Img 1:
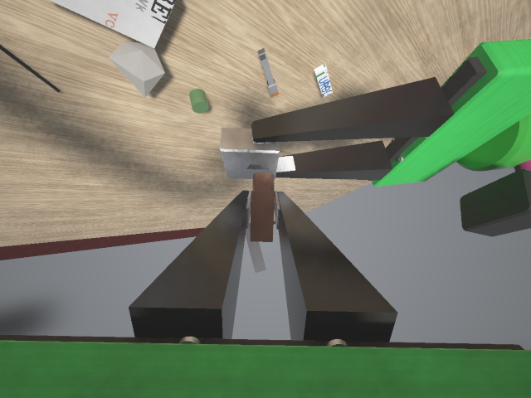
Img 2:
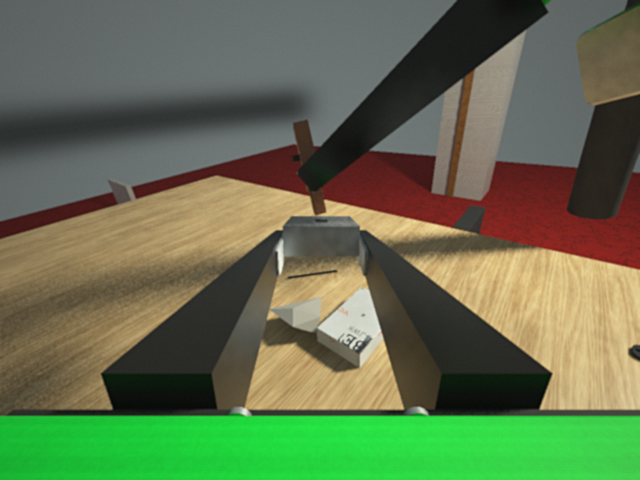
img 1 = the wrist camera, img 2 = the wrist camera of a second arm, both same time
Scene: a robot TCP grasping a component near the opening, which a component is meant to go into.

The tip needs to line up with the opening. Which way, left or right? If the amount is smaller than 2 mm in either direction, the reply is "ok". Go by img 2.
ok
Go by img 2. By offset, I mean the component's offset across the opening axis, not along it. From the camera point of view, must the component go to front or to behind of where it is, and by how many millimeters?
To behind, 4.4 mm
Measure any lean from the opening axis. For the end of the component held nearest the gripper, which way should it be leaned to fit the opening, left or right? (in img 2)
right
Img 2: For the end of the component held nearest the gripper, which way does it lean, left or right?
left
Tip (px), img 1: (263, 173)
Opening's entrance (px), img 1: (257, 167)
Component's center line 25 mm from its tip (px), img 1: (262, 207)
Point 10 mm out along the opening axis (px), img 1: (257, 179)
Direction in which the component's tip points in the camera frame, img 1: [0.03, -0.99, 0.14]
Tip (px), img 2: (320, 213)
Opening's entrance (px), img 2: (321, 220)
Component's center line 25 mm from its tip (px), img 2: (310, 170)
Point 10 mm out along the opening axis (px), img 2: (321, 204)
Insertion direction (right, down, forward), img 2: [0.00, 0.98, 0.20]
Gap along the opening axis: 5.2 mm
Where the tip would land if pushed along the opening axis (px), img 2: (320, 221)
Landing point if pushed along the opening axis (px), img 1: (263, 167)
